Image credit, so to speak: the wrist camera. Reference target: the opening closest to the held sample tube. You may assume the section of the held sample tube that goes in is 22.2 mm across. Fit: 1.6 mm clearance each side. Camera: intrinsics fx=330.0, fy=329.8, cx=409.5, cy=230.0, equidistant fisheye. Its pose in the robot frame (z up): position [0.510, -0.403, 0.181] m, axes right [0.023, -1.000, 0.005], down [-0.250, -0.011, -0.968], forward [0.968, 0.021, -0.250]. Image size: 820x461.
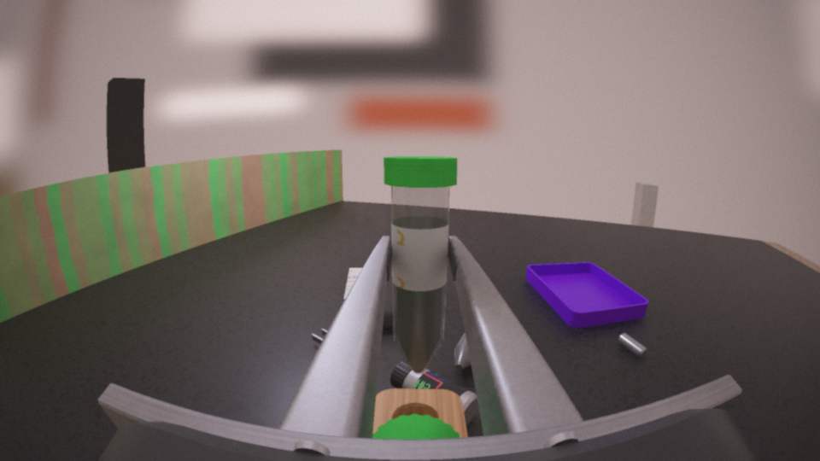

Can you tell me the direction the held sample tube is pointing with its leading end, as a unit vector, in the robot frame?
[0.00, 0.00, -1.00]

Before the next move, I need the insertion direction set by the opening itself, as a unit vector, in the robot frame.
[0.00, 0.00, -1.00]

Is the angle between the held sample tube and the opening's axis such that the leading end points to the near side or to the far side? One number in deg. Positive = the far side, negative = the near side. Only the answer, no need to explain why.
0

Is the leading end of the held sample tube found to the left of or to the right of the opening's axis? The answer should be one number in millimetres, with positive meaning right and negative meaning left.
1

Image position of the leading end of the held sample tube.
(417, 371)

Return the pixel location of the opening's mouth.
(415, 418)

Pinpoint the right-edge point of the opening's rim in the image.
(439, 418)

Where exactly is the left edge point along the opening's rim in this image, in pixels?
(391, 417)

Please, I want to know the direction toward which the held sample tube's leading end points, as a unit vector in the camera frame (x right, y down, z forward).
[0.00, 0.97, 0.25]

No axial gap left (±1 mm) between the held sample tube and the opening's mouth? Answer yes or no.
no

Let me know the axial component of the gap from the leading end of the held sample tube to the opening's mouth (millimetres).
34

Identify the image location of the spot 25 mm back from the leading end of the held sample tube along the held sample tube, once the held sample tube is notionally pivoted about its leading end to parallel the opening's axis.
(418, 327)

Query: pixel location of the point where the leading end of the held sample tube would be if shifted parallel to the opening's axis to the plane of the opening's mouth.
(416, 418)
